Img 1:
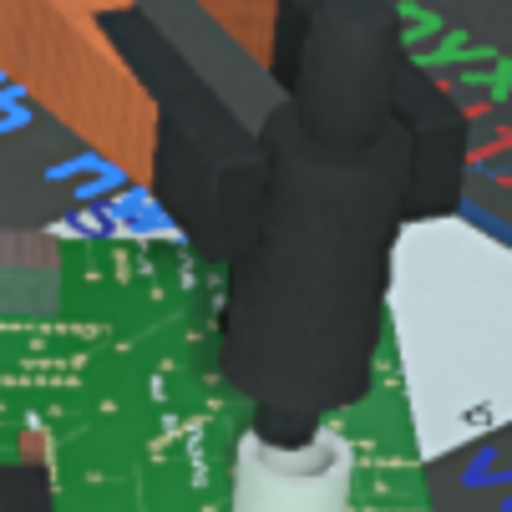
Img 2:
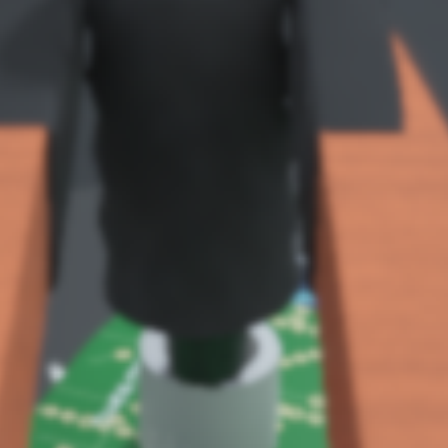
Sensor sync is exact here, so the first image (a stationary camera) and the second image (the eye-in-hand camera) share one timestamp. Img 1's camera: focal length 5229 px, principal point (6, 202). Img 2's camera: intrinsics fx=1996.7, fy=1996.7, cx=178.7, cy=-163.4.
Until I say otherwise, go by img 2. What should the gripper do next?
Swing the grasped item's upper end 4 deg right, pivoting on its tip. Shift the grasped item 3.0 mm to the far side. Then slide it straight in.
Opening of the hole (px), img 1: (295, 453)
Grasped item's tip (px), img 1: (283, 433)
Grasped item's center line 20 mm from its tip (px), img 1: (315, 260)
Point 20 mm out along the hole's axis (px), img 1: (314, 282)
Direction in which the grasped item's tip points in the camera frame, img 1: [-0.12, 0.85, 0.51]
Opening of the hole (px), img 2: (209, 346)
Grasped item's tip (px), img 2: (207, 364)
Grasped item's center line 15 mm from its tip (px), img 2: (197, 194)
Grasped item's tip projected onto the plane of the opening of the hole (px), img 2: (207, 368)
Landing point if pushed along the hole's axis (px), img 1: (283, 436)
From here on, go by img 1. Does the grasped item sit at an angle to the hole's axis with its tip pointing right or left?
Left
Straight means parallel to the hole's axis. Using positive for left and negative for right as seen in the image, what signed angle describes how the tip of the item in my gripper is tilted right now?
4°
